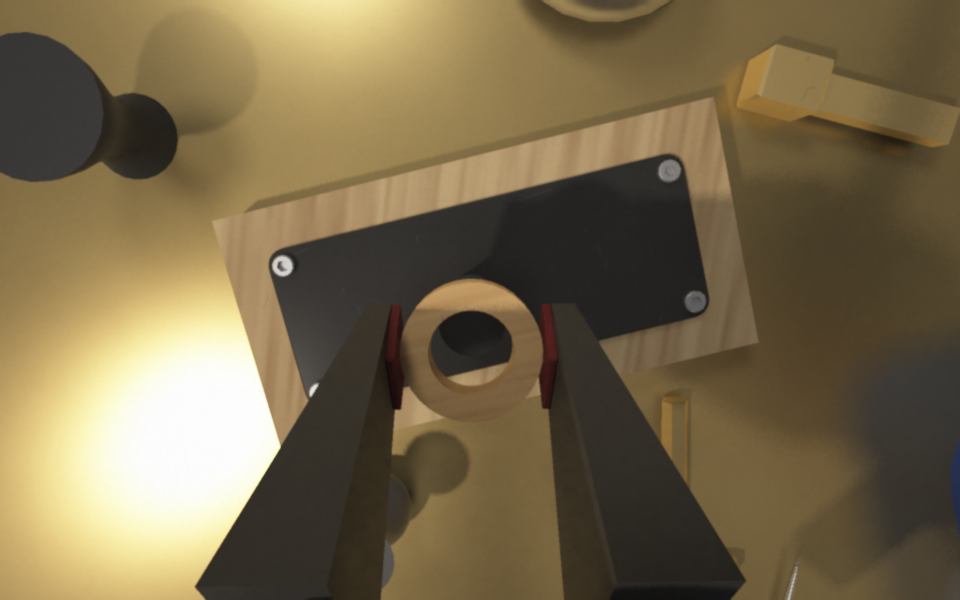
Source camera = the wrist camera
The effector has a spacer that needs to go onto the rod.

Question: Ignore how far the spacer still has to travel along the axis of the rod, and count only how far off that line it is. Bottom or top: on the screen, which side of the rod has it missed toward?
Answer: bottom
